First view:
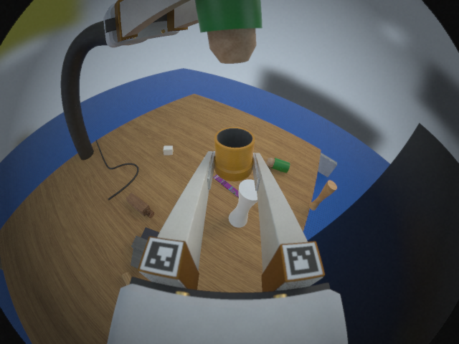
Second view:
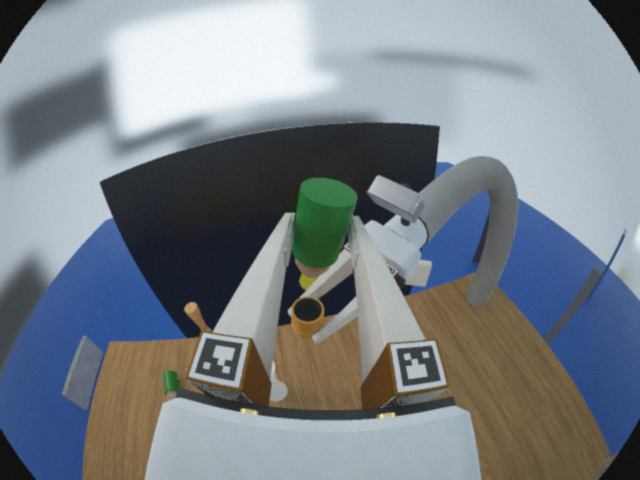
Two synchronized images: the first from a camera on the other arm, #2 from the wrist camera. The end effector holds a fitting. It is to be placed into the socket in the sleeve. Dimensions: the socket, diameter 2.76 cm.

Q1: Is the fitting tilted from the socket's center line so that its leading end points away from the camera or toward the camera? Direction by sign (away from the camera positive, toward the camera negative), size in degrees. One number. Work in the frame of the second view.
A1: 1
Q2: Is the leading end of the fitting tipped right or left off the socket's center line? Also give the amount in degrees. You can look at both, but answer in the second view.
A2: Left, 8°
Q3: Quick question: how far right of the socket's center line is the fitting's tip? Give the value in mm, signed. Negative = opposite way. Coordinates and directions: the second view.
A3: 2.9
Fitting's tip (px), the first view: (234, 60)
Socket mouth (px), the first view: (234, 137)
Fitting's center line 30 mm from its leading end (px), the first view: (229, 14)
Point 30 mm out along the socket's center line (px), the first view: (236, 101)
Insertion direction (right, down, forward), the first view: [-0.01, 0.68, 0.73]
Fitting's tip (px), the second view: (311, 269)
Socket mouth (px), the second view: (307, 309)
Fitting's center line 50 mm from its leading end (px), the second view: (323, 218)
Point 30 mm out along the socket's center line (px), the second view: (307, 291)
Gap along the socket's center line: 59.6 mm
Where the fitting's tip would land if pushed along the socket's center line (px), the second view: (310, 309)
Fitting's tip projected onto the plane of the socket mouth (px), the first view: (232, 138)
